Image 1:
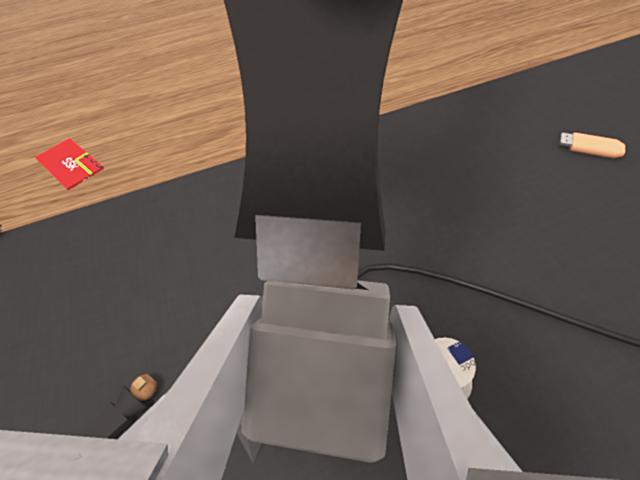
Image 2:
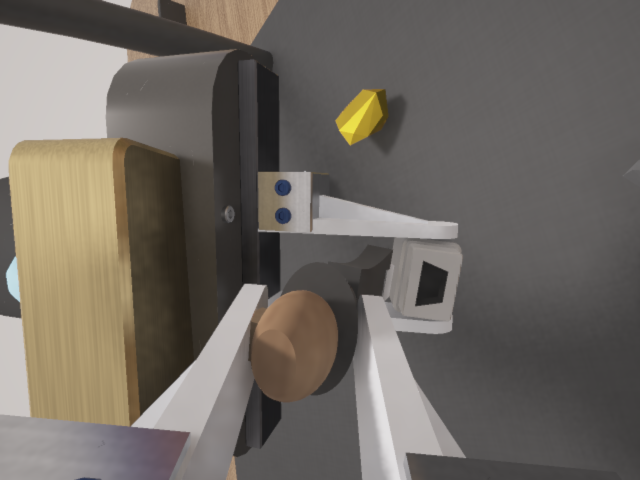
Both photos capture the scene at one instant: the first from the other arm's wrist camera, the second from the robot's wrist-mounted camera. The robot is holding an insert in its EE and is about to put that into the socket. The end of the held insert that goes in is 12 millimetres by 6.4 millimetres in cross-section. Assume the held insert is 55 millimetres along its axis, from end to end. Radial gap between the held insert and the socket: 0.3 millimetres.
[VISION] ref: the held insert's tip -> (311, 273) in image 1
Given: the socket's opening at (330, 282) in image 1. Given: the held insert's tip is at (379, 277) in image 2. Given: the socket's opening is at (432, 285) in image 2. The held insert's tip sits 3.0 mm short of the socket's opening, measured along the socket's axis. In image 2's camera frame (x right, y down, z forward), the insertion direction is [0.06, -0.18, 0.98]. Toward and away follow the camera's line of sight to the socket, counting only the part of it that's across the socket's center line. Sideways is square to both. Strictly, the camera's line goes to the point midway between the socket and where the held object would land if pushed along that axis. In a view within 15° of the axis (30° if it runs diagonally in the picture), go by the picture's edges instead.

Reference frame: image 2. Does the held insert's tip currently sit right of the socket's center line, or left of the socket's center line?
Left

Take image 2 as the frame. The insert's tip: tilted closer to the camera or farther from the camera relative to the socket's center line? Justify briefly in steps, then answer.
Tip at (379, 277)
50 mm back along its center line: (291, 348)
If it were straight, that would be at (416, 382)
The difference has a component of 77.8 px closer to the camera
At about 7.13 px/mm, that's 77.8 / 7.13 = 10.9 mm
Its rear end leans asin(10.9 / 50) = 13° that way, so its tip points farther from the camera
Answer: Farther

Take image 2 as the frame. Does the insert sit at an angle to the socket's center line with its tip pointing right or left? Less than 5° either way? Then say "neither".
Right

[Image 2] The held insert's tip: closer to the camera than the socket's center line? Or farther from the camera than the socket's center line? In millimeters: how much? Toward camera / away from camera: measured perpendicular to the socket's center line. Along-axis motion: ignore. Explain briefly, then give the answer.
Image 2: tip at (379, 277), socket at (432, 285)
Image 1: tip at (311, 273), socket at (330, 282)
Let g be the gap along the axis, d the offset away from image 2's camera, and s the offset to the right in image 2
s ≈ -10.7 mm
In image 2 it looks -9.1 mm out along the axis: 0.36 g + 0.93 d + 0.13 s = -9.1
In image 1 it looks 0.9 mm out along the axis: 0.99 g + 0.08 d + 0.12 s = 0.9
Solving: g = 3.0 mm, d = -9.4 mm
Answer: Closer, 9.4 mm
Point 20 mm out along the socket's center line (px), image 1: (342, 159)
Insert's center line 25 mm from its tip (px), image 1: (314, 55)
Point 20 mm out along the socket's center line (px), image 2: (453, 312)
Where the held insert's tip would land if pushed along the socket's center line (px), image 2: (378, 274)
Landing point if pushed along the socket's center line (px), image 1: (309, 296)
